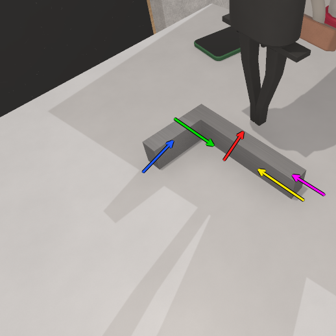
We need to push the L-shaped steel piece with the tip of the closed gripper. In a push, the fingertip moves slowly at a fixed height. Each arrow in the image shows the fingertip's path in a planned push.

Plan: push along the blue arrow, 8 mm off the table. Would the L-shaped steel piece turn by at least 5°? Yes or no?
Yes
